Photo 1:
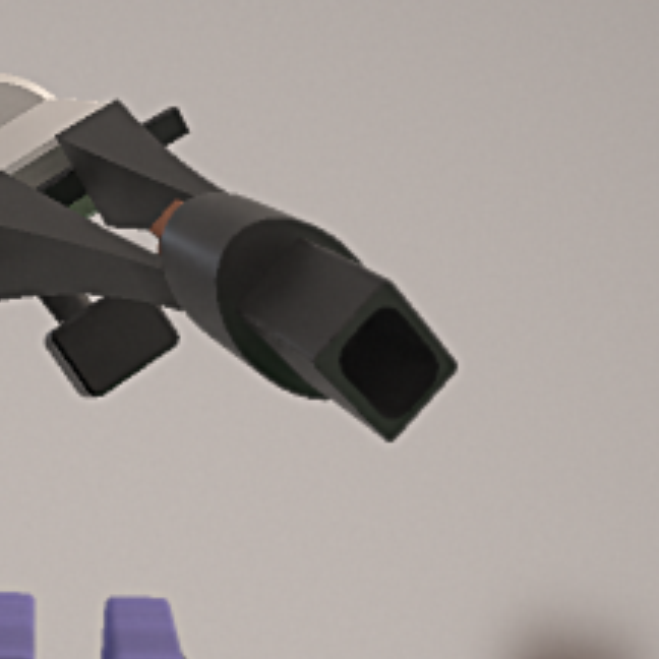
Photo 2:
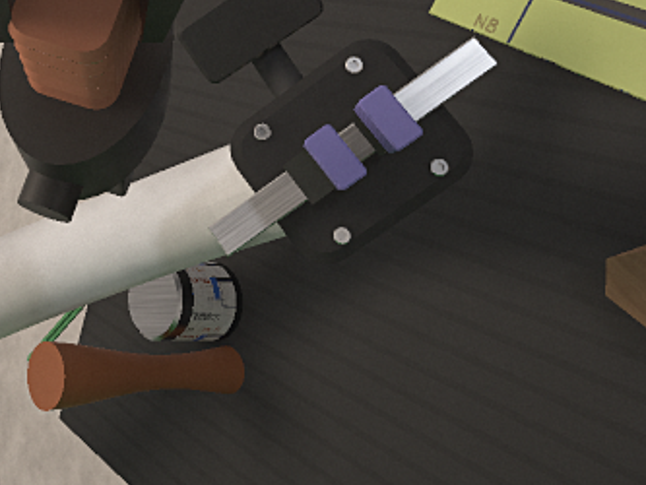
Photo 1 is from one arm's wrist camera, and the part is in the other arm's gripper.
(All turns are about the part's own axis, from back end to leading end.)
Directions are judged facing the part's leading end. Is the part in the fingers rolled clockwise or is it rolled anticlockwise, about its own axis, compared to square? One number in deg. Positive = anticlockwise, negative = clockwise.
19
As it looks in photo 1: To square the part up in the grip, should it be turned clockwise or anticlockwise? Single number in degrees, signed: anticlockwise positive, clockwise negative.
-19
